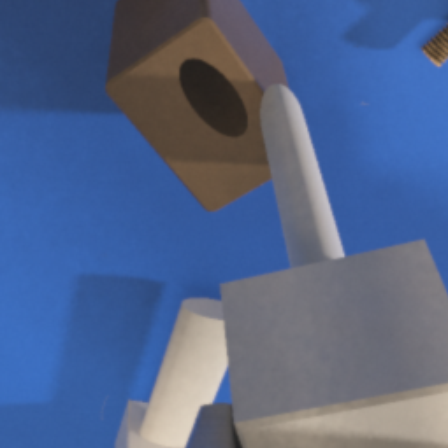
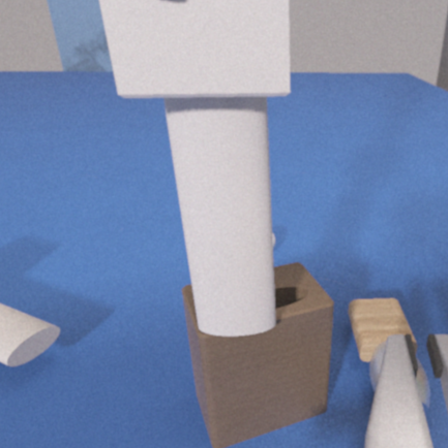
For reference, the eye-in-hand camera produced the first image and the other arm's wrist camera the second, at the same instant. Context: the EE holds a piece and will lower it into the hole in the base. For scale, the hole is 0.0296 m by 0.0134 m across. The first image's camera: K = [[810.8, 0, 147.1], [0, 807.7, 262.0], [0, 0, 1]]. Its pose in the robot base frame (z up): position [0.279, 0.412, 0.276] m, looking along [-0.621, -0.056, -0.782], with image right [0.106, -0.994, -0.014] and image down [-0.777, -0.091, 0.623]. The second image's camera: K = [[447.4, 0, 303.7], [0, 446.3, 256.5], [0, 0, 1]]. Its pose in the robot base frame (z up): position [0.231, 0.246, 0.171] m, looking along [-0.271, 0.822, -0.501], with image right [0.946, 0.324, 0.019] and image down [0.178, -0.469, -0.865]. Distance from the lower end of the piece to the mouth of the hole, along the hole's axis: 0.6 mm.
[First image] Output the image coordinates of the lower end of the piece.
[283, 126]

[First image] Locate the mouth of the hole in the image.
[214, 99]

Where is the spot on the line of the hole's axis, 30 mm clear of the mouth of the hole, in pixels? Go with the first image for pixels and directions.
[219, 152]

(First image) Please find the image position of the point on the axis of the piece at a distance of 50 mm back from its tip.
[309, 229]

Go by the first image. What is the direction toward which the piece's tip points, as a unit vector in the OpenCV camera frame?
[0.00, -0.64, 0.77]

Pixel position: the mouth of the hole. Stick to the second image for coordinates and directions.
[274, 298]

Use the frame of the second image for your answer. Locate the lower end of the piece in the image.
[237, 324]

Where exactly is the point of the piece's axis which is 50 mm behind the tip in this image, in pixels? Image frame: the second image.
[225, 201]

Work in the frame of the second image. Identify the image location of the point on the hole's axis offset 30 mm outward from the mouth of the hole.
[273, 233]

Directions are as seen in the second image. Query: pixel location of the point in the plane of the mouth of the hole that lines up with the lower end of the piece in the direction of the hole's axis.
[237, 326]

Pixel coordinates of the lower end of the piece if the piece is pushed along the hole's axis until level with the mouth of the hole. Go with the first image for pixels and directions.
[283, 125]

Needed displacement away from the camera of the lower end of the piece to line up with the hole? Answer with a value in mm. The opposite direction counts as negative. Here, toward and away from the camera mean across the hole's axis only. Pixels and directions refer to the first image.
-13.1

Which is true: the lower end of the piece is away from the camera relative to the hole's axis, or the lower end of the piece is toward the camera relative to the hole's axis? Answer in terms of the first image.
away

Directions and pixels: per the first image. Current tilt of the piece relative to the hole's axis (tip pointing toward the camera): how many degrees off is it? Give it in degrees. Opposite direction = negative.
1

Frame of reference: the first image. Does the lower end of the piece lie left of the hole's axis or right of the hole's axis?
right

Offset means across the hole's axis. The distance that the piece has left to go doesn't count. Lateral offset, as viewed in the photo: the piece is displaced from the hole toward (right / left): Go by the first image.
Right

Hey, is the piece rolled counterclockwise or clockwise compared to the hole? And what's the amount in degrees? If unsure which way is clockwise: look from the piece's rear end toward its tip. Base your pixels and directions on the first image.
clockwise, 20°

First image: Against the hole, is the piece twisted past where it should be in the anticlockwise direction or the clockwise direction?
clockwise

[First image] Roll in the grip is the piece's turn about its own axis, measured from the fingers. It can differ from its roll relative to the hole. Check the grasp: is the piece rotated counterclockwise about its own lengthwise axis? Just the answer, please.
yes
